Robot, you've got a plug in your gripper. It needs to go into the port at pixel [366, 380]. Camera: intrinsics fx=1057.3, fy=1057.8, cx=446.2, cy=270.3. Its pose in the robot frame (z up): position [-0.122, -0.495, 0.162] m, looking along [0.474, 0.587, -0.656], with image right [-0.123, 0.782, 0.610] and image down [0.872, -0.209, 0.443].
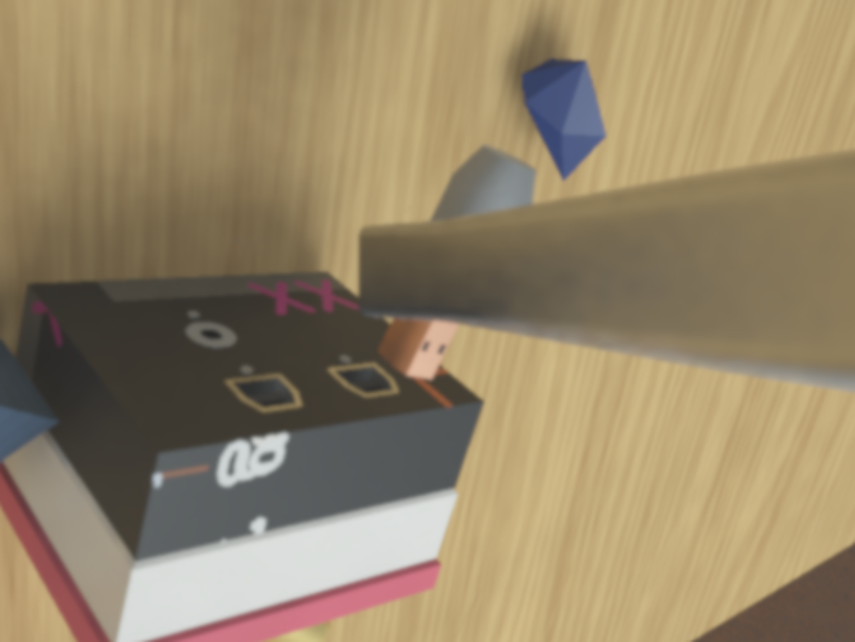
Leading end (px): [406, 366]
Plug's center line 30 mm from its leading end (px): [487, 203]
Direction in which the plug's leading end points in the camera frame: [-0.43, 0.88, 0.22]
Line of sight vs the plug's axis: 71.8°
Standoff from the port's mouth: 8 mm
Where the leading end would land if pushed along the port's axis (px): [393, 409]
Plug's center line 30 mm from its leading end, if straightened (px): [457, 197]
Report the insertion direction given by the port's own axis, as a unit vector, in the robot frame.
[0.98, -0.20, 0.00]
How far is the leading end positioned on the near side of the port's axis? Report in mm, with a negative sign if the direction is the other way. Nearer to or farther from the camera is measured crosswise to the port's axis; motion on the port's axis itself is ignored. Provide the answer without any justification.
+7
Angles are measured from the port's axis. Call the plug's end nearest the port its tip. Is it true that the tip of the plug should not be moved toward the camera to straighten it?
Yes
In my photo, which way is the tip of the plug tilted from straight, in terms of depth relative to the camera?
Toward the camera
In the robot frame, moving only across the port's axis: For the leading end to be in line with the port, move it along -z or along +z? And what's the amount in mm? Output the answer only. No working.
-z, 9 mm
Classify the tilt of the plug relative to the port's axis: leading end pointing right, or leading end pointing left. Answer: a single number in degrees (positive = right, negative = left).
-9.0
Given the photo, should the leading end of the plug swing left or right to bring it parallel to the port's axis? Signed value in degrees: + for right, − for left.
+9.0
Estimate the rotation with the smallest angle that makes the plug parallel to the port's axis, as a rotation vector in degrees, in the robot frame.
[0, -1, 12]
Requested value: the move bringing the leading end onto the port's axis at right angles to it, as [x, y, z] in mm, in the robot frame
[0.2, 0.8, -9.2]
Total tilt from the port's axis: 11.6°
